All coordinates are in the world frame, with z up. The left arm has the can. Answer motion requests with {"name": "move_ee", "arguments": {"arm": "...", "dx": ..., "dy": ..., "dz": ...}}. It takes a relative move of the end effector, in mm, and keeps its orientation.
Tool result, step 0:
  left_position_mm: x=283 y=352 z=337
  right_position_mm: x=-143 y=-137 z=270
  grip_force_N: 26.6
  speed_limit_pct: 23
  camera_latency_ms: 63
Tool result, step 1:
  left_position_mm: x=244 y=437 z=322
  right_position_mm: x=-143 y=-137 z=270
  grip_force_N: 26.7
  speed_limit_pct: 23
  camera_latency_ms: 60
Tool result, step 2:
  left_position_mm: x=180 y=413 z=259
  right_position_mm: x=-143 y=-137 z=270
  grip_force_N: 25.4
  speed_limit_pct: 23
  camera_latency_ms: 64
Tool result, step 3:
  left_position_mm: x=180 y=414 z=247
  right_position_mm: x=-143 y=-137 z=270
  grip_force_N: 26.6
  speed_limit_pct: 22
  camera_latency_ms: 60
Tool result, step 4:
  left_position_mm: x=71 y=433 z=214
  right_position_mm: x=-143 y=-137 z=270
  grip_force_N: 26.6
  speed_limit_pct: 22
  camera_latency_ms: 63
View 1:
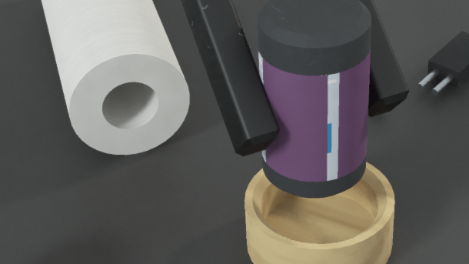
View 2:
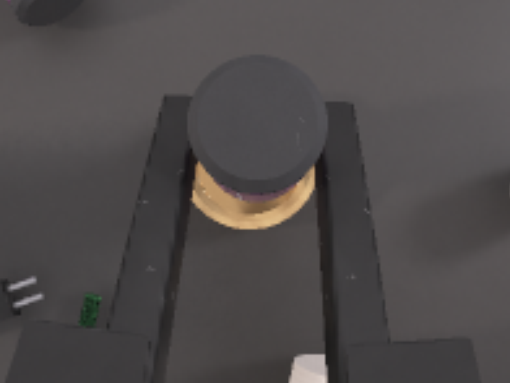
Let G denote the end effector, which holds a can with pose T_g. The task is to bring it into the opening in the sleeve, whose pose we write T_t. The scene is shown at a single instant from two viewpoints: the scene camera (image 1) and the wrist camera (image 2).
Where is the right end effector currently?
x=-143 y=-137 z=270
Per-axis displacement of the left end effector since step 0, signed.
x=-212 y=81 z=-123
